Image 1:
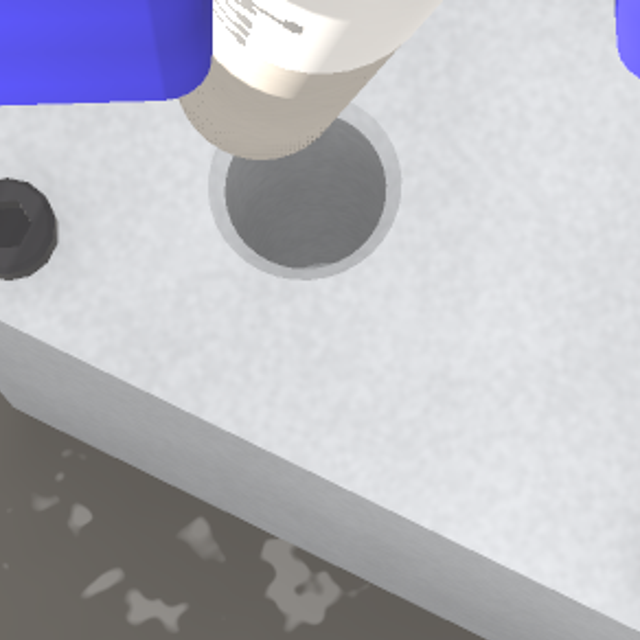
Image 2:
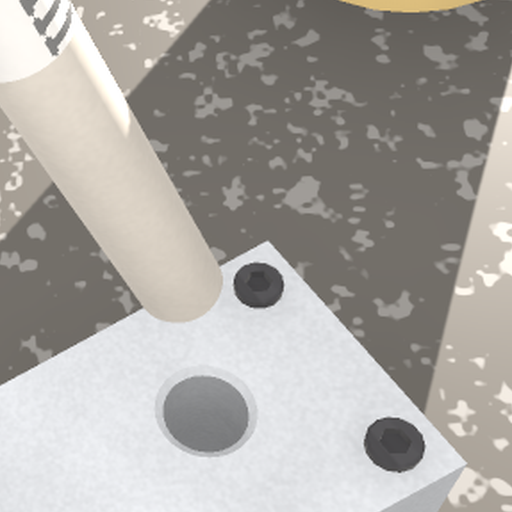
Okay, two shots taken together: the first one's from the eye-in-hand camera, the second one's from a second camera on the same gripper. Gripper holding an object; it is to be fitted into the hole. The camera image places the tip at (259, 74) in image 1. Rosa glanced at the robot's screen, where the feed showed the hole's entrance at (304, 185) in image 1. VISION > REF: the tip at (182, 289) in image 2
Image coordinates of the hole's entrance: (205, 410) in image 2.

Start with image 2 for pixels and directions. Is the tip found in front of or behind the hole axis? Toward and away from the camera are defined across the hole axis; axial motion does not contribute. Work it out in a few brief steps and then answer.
Image 2: tip at (182, 289), hole at (205, 410)
Image 1: tip at (259, 74), hole at (304, 185)
Let g be the gap along the axis, d the offset away from image 2's camera, and s the offset to the right in image 2
s ≈ -2.1 mm
In image 2 it looks 12.8 mm out along the axis: 0.37 g + 0.93 d + 0.02 s = 12.8
In image 1 it looks 6.1 mm out along the axis: 0.3 g - 0.35 d + 0.89 s = 6.1
Solving: g = 29.1 mm, d = 2.2 mm
So: behind

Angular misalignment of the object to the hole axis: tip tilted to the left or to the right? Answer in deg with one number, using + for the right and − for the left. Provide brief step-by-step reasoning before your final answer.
Tip at (182, 289)
30 mm back along its center line: (79, 127)
If it were straight, that would be at (173, 119)
The difference has a component of 95.1 px to the left
At about 12.08 px/mm, that's 95.1 / 12.08 = 7.9 mm
Its upper end leans asin(7.9 / 30) = 15° that way, so its tip points to the right
So: 15

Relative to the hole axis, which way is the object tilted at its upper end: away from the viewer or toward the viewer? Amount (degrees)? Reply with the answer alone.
away, 1°
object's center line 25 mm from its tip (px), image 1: (289, 8)
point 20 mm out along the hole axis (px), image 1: (286, 79)
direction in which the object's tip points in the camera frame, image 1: [-0.07, -0.13, 0.99]
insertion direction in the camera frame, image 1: [0.05, 0.11, 0.99]
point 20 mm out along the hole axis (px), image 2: (204, 344)
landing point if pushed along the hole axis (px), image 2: (188, 393)
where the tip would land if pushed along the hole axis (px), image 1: (291, 229)
